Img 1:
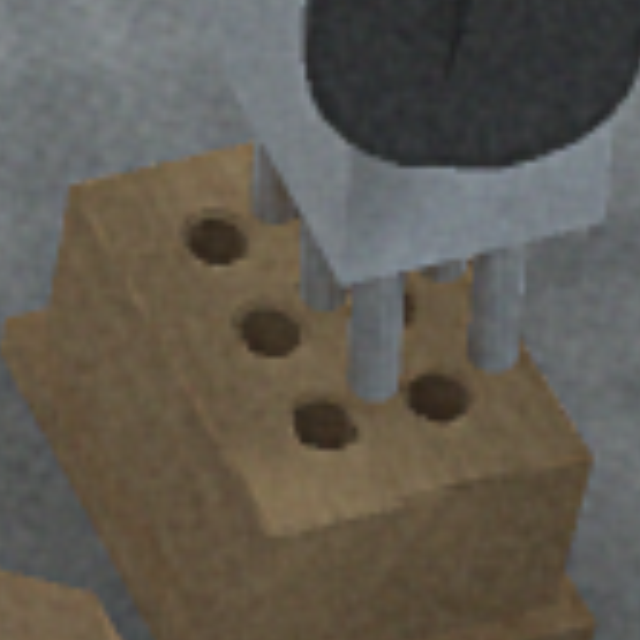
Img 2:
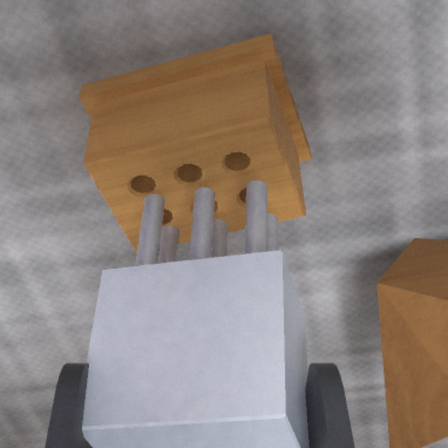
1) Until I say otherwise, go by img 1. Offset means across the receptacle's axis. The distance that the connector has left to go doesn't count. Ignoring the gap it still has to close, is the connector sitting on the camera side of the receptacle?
Yes

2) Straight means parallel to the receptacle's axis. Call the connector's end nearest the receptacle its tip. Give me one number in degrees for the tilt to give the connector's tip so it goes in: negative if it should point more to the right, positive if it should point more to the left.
+6°

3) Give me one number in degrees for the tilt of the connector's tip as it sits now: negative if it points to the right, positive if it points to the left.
-6°

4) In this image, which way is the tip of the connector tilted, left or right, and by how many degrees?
Right, 6 degrees

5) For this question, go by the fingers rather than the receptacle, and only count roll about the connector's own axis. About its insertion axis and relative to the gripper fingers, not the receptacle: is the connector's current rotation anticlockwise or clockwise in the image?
anticlockwise

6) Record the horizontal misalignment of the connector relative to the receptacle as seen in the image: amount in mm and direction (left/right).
2.9 mm right

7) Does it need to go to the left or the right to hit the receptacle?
left

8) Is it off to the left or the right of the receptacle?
right

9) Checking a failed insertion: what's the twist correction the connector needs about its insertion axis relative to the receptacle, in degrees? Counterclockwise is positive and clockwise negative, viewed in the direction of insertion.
4°

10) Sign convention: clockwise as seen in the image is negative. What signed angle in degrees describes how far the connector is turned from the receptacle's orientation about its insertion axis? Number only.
-4
